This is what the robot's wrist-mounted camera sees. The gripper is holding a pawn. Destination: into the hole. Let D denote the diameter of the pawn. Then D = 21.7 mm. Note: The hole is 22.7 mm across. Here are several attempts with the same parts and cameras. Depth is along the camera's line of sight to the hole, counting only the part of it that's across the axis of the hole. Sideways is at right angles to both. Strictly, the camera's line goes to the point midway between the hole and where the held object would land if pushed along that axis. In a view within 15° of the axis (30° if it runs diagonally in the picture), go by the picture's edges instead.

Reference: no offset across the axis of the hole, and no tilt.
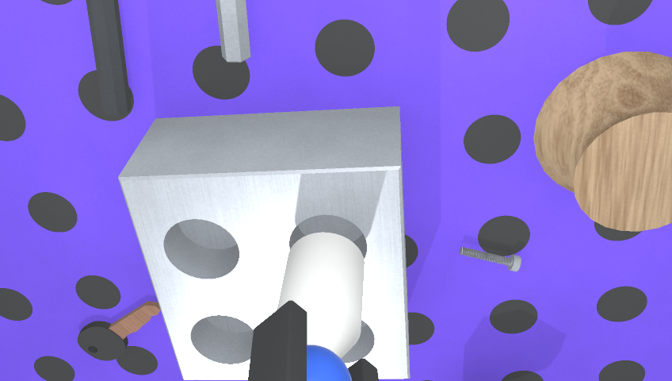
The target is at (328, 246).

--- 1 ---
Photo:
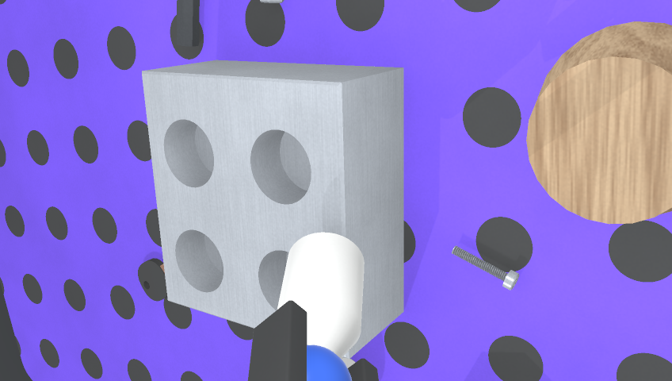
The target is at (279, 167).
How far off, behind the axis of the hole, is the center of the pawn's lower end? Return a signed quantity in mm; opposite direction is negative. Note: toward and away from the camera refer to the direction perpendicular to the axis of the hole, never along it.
-5.8

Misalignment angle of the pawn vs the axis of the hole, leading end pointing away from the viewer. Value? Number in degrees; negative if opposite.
17
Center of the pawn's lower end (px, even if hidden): (326, 261)
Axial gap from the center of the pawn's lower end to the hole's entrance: 6.5 mm

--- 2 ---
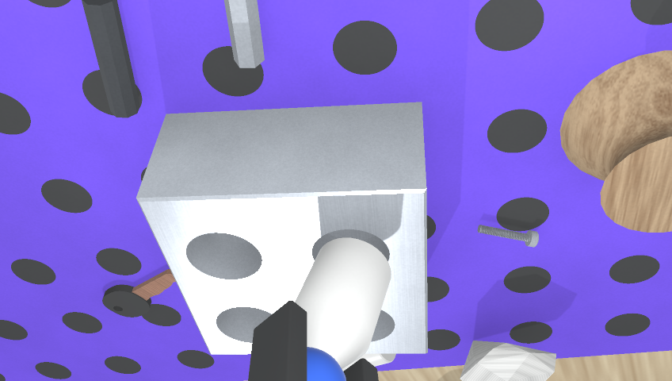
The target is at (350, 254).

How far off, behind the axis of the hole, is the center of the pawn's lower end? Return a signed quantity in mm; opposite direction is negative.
-2.6

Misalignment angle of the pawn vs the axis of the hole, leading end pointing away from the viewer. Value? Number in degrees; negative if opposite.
13
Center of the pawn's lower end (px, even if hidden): (353, 267)
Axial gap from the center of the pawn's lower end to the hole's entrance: 6.6 mm

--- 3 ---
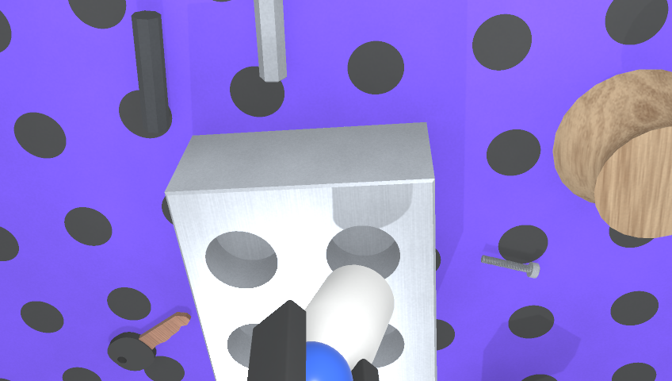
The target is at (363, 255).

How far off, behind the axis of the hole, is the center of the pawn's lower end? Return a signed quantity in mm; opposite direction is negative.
3.3

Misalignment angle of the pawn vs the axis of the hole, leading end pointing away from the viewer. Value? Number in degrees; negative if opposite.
15
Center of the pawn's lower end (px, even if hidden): (357, 299)
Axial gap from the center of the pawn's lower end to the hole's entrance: 15.9 mm

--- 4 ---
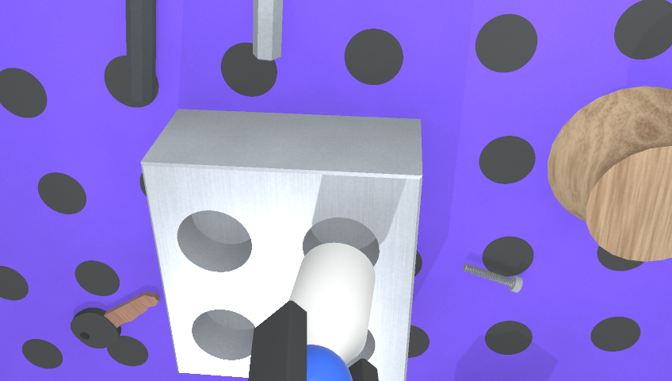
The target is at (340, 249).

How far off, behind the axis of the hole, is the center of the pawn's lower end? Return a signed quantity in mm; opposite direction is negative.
2.3

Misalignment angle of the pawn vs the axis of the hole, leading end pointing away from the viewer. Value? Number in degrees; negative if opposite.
3
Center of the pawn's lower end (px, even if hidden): (337, 273)
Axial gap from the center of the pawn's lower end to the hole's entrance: 8.5 mm

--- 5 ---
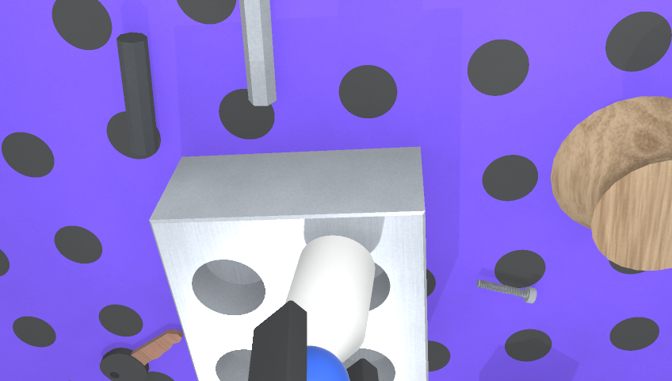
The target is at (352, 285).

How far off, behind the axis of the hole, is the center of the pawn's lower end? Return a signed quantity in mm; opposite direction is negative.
-11.9

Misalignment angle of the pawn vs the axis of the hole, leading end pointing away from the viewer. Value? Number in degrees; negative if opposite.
1
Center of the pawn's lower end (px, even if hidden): (337, 265)
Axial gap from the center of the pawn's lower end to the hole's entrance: 5.3 mm

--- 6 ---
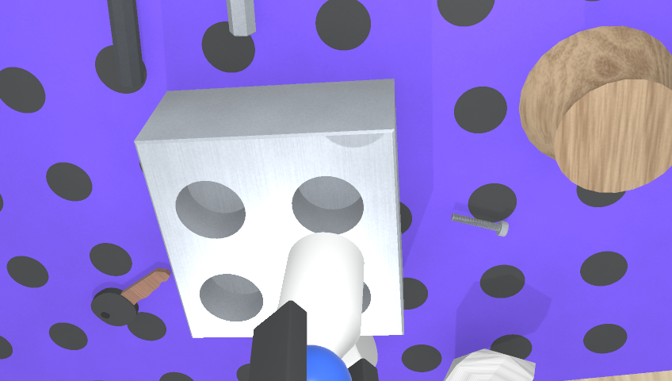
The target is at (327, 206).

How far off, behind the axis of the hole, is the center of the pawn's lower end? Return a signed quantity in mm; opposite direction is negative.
0.5

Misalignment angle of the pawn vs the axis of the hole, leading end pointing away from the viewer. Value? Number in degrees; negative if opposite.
0
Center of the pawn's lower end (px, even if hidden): (326, 261)
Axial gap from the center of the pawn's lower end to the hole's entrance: 26.0 mm

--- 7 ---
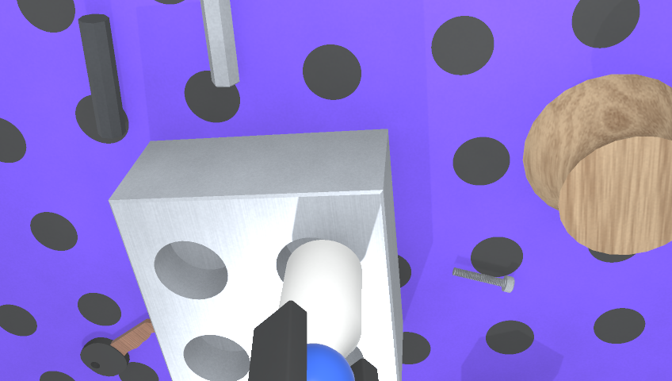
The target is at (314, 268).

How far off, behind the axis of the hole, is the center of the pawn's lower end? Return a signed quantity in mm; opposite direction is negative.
-3.9

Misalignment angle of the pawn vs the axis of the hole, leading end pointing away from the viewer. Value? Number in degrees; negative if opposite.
5
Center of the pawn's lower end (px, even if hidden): (324, 270)
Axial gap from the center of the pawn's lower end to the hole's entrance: 4.7 mm
